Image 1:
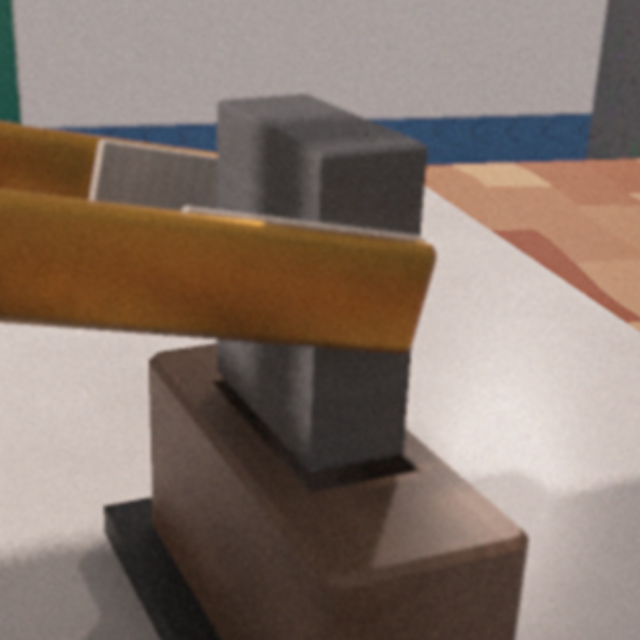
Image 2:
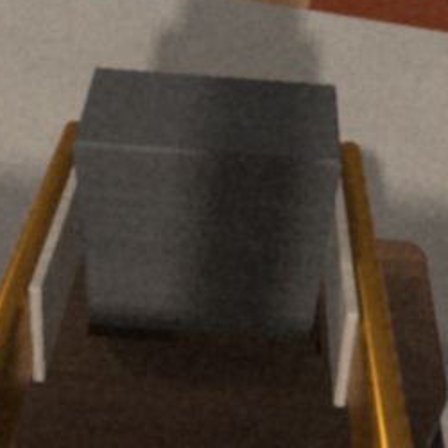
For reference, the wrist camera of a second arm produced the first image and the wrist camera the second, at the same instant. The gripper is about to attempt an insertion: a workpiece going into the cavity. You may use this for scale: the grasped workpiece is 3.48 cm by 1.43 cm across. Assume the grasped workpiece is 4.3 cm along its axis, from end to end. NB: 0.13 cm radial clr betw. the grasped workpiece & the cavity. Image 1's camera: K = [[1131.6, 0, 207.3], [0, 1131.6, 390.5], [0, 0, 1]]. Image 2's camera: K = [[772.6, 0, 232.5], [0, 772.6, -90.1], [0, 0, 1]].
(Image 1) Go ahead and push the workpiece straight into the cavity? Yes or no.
Yes. It's lined up and straight, so slide it straight in.
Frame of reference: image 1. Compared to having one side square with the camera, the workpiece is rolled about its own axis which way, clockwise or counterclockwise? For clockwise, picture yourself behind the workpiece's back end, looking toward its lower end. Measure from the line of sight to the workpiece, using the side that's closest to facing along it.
Counterclockwise
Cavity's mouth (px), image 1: (308, 422)
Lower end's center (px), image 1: (303, 411)
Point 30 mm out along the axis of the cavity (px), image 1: (315, 227)
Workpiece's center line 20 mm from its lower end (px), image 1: (307, 284)
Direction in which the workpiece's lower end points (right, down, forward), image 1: [0.00, 0.90, 0.43]
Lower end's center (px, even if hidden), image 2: (203, 291)
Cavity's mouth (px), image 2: (207, 294)
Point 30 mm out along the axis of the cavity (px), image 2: (213, 178)
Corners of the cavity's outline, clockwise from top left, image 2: (106, 240), (317, 256), (320, 354), (86, 335)
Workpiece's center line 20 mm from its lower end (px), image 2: (206, 216)
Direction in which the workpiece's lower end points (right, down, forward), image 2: [-0.05, 0.84, 0.54]
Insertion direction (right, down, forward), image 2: [-0.05, 0.84, 0.54]
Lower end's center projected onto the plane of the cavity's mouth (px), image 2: (203, 296)
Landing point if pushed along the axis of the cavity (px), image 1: (303, 421)
